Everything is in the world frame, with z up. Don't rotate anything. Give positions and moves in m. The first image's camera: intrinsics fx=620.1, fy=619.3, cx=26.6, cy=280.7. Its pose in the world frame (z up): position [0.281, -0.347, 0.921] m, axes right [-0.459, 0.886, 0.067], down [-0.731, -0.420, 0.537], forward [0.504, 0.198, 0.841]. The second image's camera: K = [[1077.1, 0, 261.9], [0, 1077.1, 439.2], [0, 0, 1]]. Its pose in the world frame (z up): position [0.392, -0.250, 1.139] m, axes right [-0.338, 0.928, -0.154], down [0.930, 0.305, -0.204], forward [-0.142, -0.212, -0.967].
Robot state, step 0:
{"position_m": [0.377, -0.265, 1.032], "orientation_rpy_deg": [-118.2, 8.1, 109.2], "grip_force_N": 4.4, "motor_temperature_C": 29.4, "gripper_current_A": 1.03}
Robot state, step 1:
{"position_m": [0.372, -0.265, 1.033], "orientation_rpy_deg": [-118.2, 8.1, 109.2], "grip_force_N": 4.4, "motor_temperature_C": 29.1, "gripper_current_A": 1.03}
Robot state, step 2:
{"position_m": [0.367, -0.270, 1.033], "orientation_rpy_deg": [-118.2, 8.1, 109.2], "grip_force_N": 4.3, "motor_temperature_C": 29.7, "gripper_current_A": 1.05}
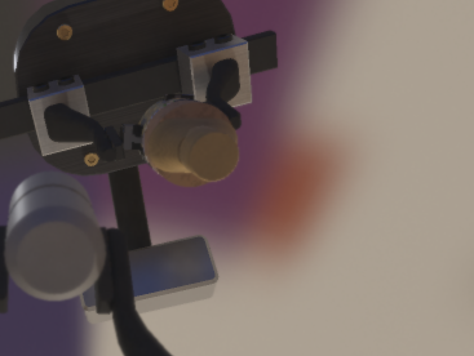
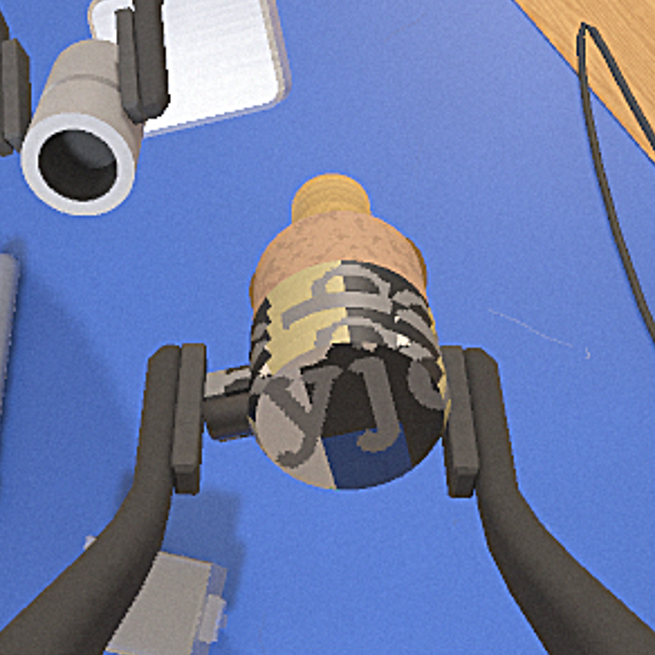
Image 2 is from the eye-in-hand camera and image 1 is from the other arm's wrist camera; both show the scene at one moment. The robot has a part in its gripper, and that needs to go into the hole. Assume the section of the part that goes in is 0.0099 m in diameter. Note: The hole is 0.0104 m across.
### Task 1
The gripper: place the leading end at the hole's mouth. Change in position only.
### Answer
[0.003, -0.035, -0.002]
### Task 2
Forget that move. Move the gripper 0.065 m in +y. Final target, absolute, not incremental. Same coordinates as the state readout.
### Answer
[0.367, -0.205, 1.033]
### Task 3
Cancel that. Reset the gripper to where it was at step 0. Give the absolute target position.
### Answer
[0.377, -0.265, 1.032]
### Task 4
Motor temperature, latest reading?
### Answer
29.7 C
